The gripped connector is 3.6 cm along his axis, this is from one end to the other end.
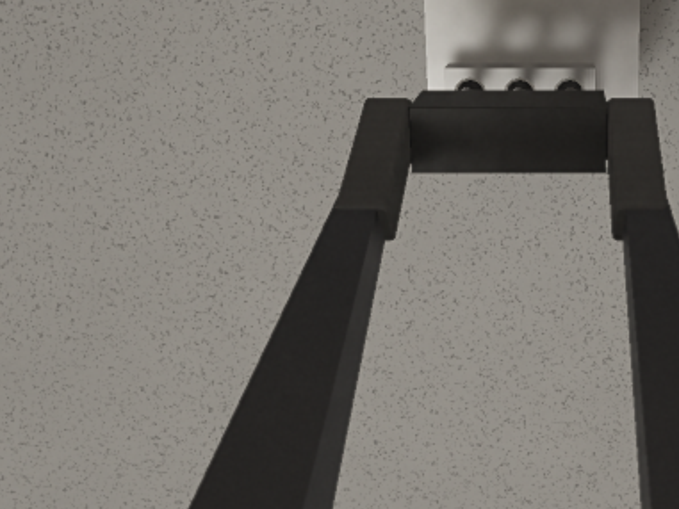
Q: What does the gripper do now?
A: It's lined up and straight, so slide it straight in.

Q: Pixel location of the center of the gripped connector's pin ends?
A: (518, 97)

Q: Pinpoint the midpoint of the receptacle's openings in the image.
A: (519, 93)

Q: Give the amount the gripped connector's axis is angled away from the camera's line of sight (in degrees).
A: 13

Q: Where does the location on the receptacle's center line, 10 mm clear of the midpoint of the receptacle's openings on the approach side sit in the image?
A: (517, 103)

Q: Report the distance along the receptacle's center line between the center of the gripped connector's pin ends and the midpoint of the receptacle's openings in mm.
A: Hard to tell when looking along the axis: about 0 to 12 mm. A side view would settle it.

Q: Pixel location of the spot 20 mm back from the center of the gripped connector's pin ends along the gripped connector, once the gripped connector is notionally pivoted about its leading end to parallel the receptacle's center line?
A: (513, 119)

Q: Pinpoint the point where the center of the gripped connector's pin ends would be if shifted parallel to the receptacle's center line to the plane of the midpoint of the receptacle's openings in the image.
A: (520, 91)
